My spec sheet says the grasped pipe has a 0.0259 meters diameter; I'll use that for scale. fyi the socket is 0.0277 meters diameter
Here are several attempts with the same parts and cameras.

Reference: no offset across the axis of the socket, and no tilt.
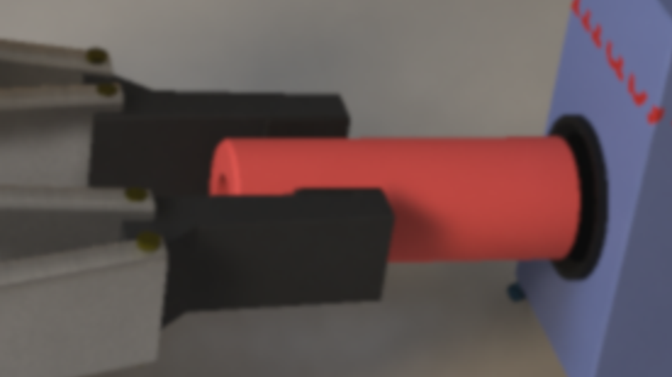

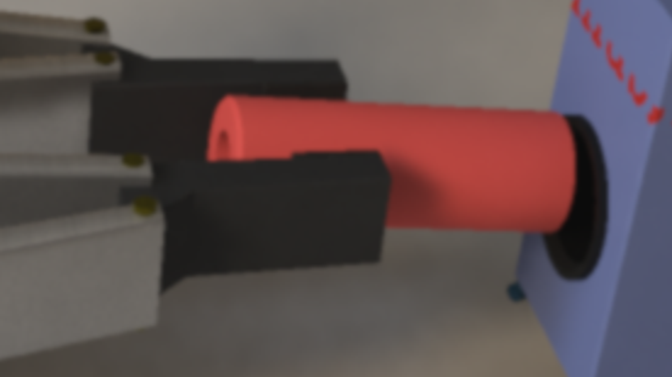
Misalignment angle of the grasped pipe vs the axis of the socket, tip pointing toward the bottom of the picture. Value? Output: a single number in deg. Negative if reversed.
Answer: +3
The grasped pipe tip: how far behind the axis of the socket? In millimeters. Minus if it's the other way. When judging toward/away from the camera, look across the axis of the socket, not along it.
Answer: +4
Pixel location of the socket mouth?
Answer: [567, 197]

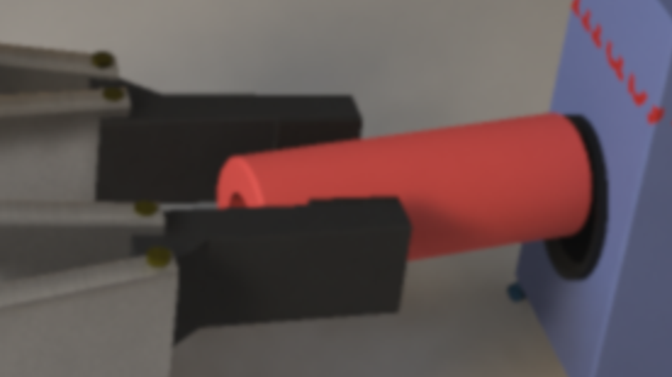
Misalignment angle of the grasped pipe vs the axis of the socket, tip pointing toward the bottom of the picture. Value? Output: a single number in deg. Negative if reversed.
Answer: -7
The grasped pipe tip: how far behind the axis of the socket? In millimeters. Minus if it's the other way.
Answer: -4
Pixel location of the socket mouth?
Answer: [567, 197]
